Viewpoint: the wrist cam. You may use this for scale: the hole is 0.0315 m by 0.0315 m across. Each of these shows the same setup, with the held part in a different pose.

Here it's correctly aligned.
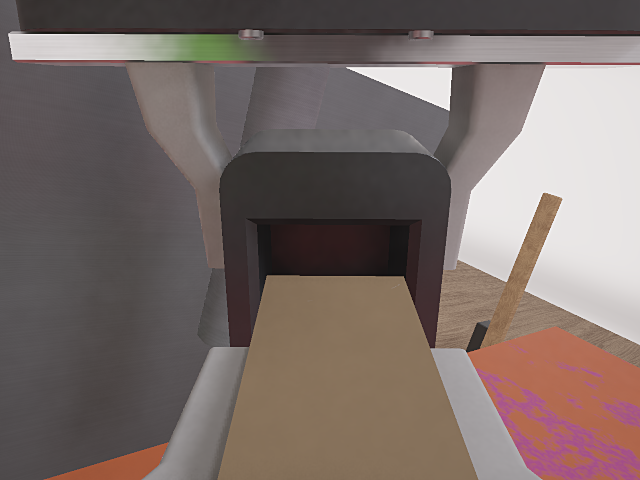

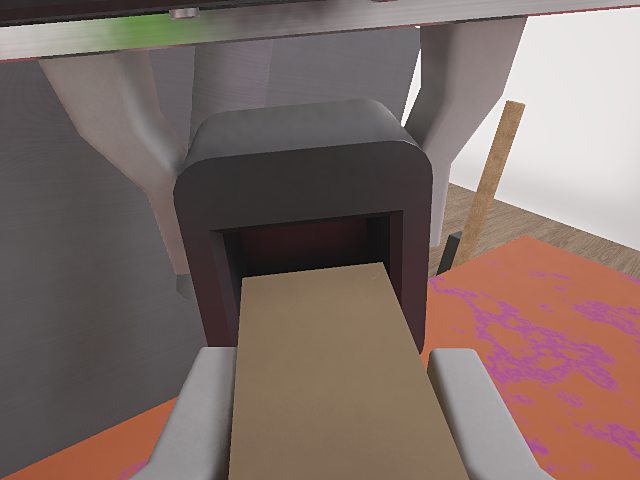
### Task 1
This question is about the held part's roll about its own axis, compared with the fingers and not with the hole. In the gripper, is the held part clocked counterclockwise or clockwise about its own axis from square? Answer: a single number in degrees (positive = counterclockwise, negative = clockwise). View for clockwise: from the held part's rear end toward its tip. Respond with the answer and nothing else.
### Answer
+4

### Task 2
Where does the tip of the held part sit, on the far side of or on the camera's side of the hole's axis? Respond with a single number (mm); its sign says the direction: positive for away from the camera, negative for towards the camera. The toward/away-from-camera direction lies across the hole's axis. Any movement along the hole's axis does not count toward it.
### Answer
-0.4

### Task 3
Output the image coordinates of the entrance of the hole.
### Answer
[313, 298]

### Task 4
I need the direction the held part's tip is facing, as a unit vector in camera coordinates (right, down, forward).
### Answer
[-0.10, -0.48, 0.87]

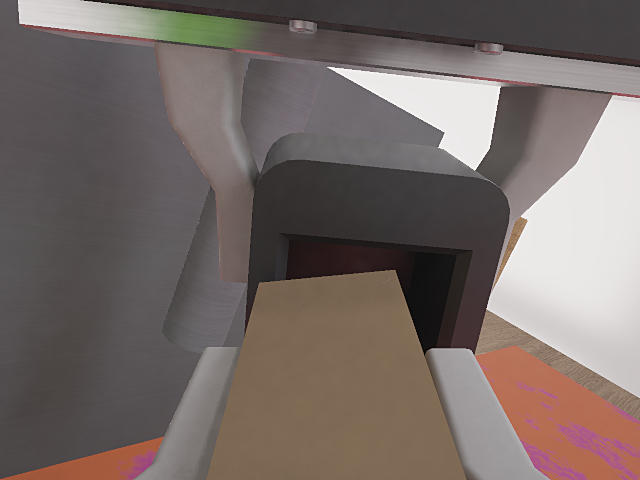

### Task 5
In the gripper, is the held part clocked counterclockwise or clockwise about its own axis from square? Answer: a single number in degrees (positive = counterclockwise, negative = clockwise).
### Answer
+6

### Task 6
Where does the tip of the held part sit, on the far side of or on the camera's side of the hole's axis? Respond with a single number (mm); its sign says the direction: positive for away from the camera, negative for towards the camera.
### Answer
-1.5

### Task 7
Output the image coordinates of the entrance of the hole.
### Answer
[363, 327]

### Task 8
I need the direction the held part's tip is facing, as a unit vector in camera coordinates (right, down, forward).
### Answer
[0.01, -0.35, 0.94]

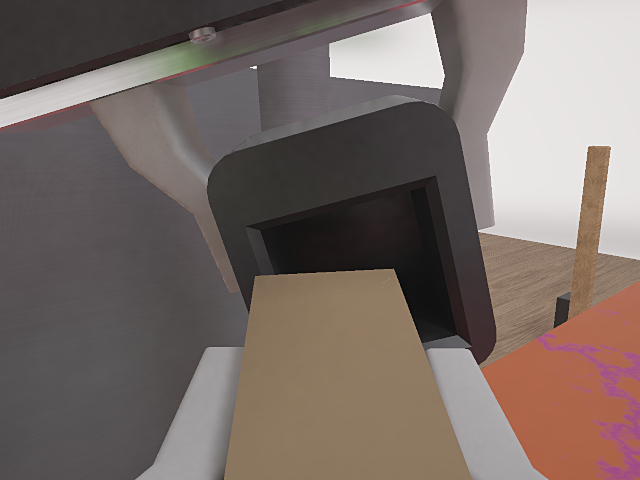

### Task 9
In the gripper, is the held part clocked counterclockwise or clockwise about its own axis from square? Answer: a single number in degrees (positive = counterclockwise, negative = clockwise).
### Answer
+2

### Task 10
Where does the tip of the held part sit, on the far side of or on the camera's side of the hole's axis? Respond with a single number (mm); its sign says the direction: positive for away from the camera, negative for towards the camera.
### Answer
+5.2

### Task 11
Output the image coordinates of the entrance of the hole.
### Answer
[362, 288]

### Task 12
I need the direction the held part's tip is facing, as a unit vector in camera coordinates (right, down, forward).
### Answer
[-0.04, -0.42, 0.91]

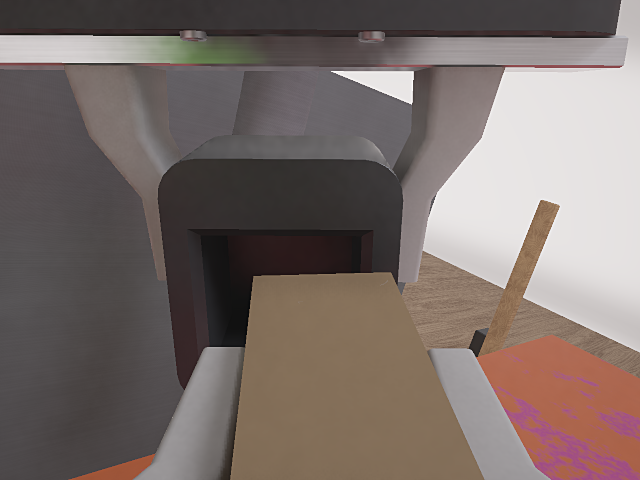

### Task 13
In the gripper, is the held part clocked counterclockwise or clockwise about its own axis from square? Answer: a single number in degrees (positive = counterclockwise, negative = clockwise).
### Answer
0

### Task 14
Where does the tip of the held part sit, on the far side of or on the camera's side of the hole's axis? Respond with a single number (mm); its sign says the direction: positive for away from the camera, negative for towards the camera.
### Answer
-1.4

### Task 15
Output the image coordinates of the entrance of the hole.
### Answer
[281, 312]

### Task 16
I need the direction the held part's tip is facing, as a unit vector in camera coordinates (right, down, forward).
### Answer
[-0.07, -0.39, 0.92]

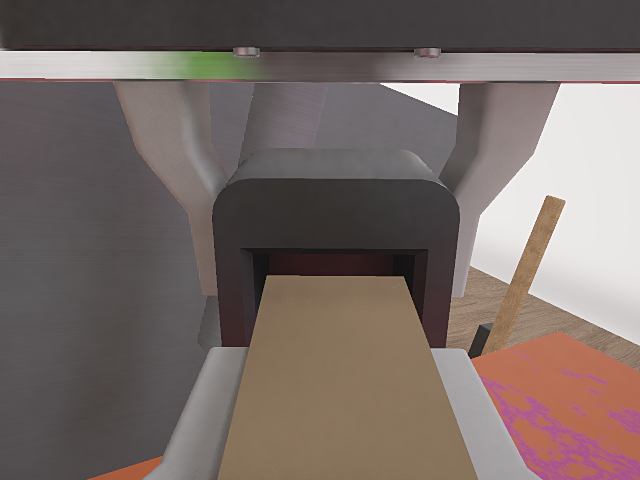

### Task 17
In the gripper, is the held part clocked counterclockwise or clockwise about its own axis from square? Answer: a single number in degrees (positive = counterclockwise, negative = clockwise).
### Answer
0

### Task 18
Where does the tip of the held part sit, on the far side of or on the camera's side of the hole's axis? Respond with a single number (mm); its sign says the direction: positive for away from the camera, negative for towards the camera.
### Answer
-3.3

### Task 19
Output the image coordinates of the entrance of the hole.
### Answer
[332, 330]

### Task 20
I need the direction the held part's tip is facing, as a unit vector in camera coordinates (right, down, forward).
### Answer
[0.01, -0.35, 0.94]
